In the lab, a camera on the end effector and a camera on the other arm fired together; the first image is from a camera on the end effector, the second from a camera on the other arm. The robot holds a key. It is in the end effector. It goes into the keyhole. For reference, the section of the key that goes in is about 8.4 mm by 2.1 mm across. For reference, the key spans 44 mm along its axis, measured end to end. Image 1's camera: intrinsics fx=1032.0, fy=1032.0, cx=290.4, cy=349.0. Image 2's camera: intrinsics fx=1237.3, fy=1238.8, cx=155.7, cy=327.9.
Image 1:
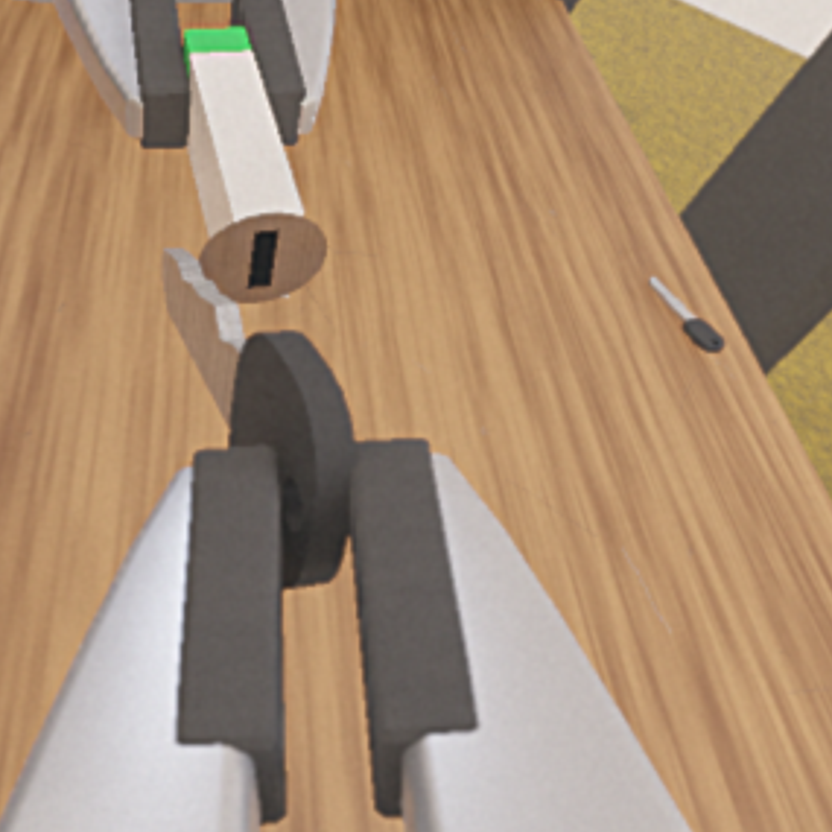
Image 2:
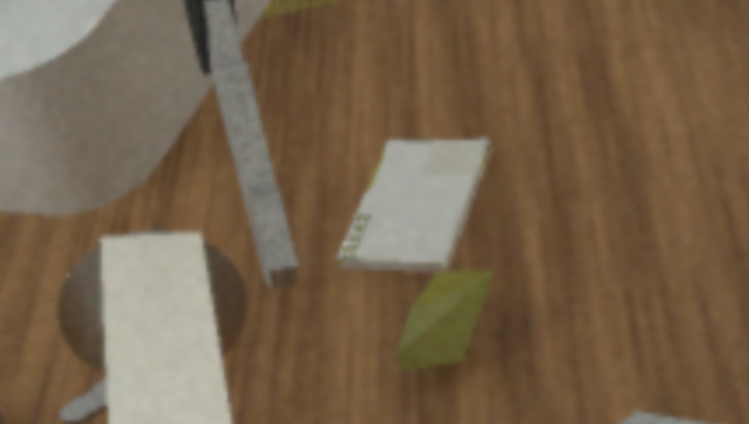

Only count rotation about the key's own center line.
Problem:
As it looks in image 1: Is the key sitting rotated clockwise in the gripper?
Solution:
yes

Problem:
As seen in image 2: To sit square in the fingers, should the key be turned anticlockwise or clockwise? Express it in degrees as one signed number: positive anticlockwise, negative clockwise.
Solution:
-11

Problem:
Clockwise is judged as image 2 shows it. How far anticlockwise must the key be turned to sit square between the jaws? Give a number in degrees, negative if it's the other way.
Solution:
-11

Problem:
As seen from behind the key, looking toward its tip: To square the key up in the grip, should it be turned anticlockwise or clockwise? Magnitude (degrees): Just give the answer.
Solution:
11 degrees anticlockwise
